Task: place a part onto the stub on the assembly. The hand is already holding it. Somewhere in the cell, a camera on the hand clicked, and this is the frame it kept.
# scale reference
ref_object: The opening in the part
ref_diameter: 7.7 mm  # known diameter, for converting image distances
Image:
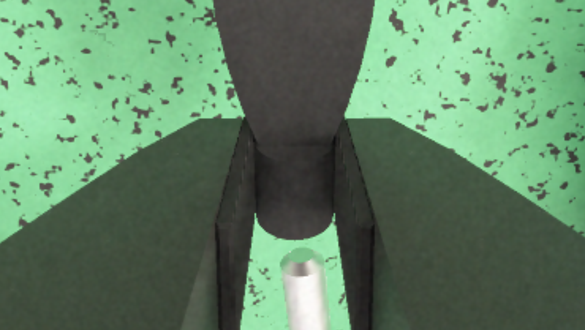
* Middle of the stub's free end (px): (301, 254)
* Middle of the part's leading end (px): (294, 215)
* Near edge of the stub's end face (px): (302, 262)
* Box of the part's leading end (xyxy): [256, 192, 333, 241]
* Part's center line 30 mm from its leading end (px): (294, 45)
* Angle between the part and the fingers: 72.8°
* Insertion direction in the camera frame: [0.10, 0.89, 0.45]
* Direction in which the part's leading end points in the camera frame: [0.00, 0.84, 0.54]
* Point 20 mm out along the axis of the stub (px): (288, 150)
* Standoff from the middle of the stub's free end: 9.4 mm
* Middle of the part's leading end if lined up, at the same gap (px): (295, 207)
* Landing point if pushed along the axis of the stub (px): (300, 263)
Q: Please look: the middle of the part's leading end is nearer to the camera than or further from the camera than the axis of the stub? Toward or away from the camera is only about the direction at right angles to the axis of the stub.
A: Nearer
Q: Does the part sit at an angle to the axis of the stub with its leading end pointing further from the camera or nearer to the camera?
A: Further
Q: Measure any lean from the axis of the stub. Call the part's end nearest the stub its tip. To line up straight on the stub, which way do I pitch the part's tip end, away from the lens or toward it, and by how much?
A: Toward the lens, 5.9°
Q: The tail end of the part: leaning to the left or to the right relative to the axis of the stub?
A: Right
